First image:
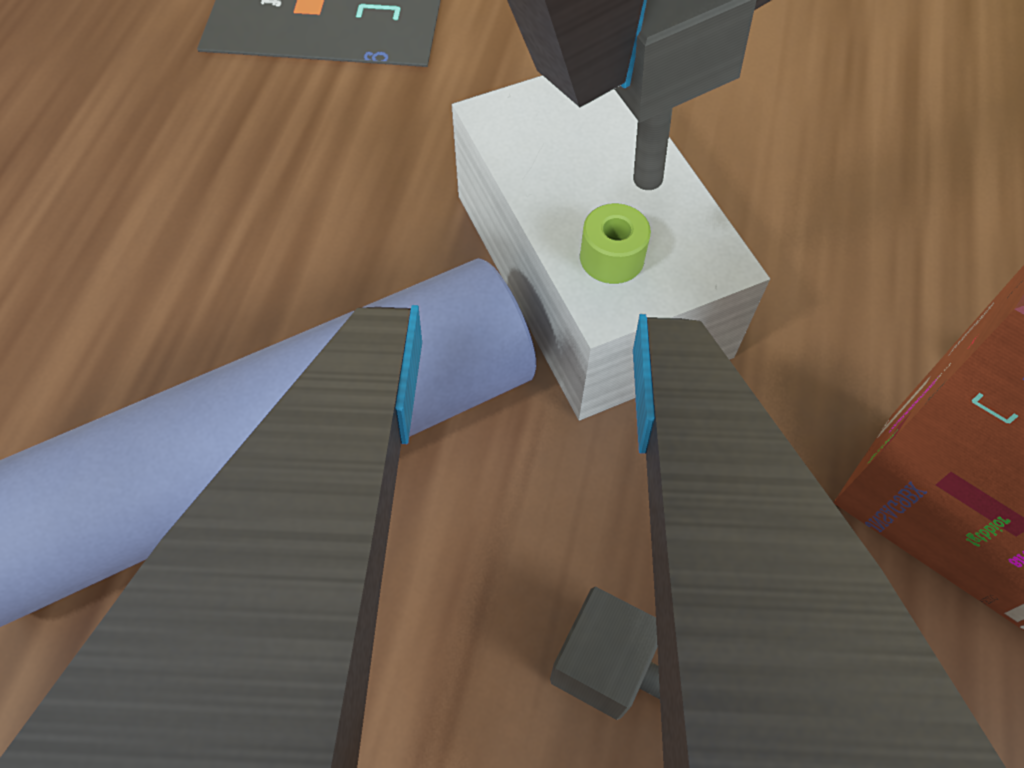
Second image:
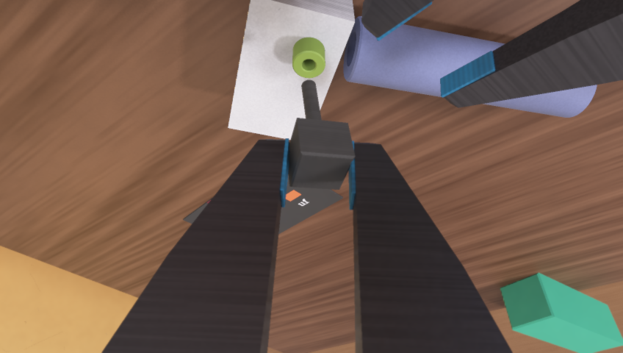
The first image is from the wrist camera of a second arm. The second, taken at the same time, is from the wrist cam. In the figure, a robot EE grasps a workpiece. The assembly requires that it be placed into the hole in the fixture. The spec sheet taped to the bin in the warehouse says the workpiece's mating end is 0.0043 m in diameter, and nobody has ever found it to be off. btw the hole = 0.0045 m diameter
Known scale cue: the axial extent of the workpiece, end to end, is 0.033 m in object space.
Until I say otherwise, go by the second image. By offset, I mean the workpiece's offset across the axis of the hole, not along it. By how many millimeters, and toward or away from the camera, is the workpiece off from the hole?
4 mm toward the camera.
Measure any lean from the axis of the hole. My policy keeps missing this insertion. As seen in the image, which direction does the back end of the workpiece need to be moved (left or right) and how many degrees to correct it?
Left, 5.6 degrees
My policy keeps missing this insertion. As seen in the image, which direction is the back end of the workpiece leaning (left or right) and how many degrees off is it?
Right, 5.6 degrees
